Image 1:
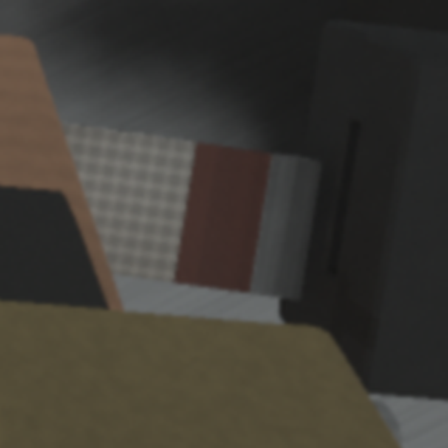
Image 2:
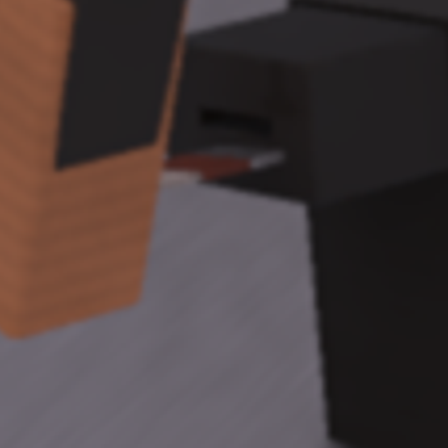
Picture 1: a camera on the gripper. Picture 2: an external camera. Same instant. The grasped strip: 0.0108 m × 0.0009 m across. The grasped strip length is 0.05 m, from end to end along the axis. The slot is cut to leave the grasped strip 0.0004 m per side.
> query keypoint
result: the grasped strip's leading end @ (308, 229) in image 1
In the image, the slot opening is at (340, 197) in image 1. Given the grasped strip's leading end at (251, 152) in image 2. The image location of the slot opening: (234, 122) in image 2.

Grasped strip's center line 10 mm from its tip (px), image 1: (183, 212)
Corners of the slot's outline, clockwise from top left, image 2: (197, 107), (269, 120), (270, 138), (199, 124)
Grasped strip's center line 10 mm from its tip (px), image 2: (170, 173)
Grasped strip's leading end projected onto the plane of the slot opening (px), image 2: (257, 151)
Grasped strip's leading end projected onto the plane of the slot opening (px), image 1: (318, 230)
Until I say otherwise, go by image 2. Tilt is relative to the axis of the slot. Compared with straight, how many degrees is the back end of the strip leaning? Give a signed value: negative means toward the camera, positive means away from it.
+2°
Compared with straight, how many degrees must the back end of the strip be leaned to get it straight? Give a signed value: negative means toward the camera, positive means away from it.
-2°
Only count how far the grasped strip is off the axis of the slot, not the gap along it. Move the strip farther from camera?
Yes
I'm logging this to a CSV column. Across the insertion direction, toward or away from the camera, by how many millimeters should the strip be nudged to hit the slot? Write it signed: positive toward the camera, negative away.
-2.6
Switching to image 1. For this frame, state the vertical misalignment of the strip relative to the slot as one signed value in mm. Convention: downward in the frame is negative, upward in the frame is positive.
-2.7 mm
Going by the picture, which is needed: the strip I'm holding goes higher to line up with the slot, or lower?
higher
